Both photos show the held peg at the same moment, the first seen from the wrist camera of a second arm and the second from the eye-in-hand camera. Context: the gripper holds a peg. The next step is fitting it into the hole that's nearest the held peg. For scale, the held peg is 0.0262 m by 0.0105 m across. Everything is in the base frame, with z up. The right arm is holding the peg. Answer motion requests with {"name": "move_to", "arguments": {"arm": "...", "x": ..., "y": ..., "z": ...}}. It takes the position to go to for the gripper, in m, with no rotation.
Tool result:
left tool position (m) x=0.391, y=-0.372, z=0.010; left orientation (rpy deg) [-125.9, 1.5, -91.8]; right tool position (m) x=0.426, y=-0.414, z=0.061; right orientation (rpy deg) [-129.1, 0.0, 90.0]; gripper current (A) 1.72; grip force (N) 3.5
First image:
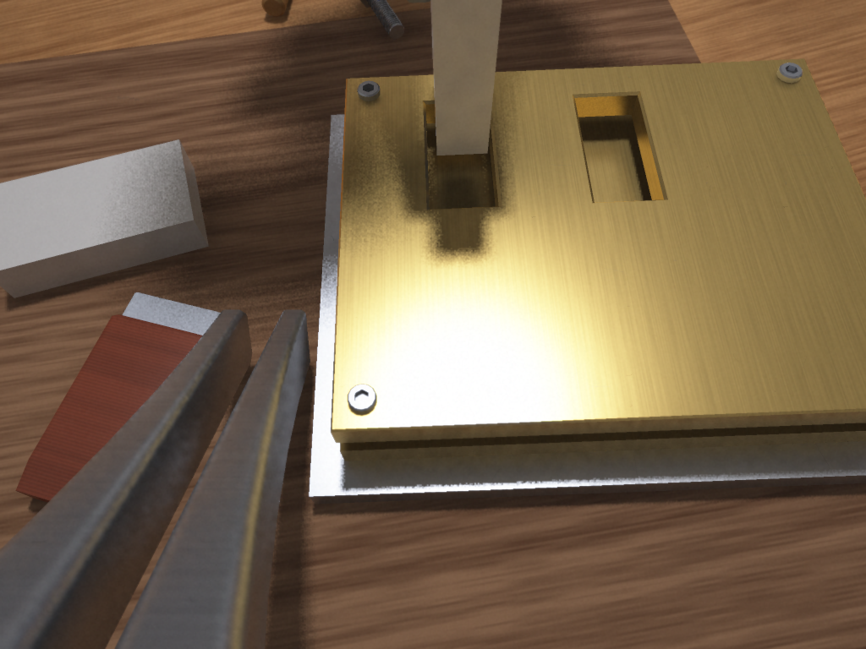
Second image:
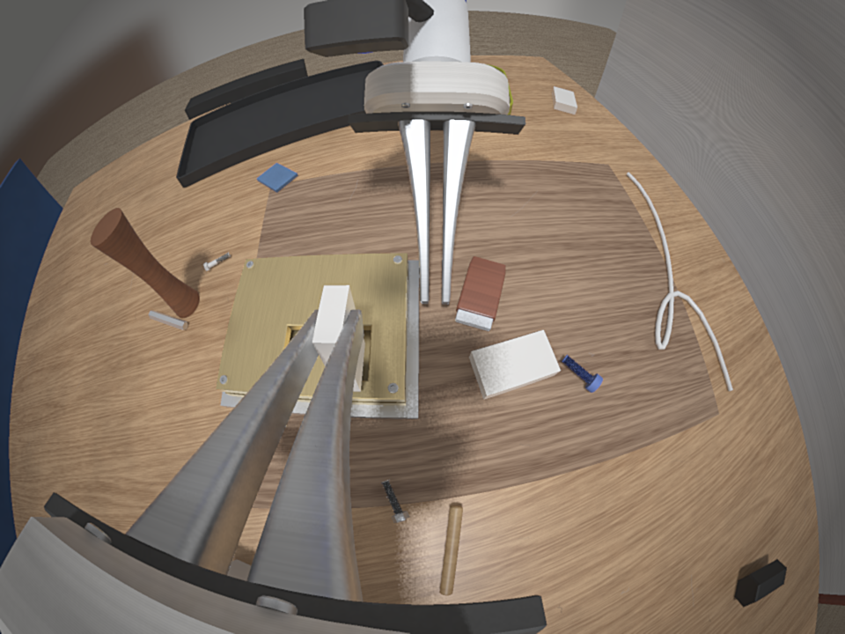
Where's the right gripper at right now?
x=0.426, y=-0.414, z=0.061
